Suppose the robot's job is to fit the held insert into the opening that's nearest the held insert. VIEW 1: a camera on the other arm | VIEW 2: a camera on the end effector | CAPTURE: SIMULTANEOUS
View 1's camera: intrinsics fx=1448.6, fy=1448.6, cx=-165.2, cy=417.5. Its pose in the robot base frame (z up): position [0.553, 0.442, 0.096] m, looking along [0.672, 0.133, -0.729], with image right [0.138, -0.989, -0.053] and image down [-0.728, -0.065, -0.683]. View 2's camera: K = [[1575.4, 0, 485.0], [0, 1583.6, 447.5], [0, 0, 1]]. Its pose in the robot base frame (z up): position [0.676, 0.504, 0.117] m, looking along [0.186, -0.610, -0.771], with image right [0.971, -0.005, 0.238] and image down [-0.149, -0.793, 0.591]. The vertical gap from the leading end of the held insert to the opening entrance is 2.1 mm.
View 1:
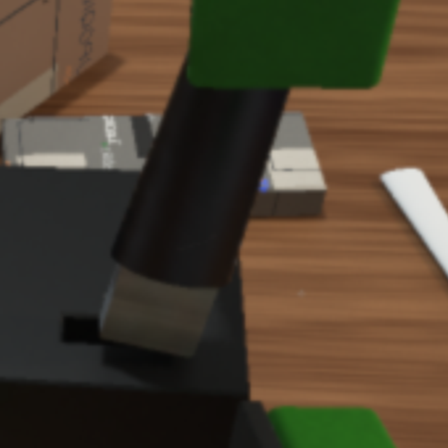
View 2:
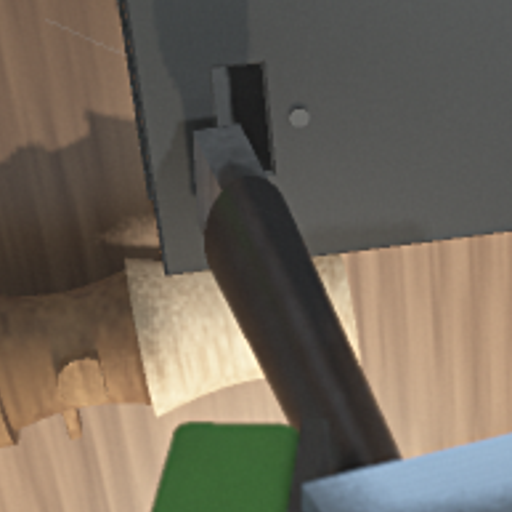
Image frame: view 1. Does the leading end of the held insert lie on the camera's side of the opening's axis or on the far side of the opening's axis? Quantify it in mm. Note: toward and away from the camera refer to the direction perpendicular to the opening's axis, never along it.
2.9 mm to the camera's side

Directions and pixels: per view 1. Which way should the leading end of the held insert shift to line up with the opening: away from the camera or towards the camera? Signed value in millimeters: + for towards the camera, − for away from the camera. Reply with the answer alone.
-2.9

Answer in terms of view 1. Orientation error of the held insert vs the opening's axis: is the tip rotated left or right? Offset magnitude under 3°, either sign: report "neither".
left

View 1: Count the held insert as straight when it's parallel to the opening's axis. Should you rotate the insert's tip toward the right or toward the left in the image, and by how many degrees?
Toward the right, 9°

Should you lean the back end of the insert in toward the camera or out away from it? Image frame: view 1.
toward

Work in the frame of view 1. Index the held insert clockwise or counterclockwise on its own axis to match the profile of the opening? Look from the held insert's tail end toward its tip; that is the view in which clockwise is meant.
counterclockwise
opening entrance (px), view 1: (110,329)
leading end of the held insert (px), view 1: (145,337)
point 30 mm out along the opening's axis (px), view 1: (133,131)
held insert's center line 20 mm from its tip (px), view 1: (194,195)
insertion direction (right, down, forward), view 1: [0.05, 0.68, 0.73]
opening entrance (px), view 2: (242,122)
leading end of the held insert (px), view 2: (216,172)
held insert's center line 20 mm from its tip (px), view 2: (278,299)
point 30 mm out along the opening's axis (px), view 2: (284,274)
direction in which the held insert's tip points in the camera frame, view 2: [-0.39, -0.69, 0.61]
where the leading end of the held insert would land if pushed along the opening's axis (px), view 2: (214,163)
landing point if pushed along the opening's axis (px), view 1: (143,349)

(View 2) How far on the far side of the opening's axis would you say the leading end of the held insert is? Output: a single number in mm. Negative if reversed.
3.6

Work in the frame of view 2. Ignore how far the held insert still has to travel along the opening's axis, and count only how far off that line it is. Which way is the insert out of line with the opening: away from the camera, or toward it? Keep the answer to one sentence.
It is out of line away from the camera.
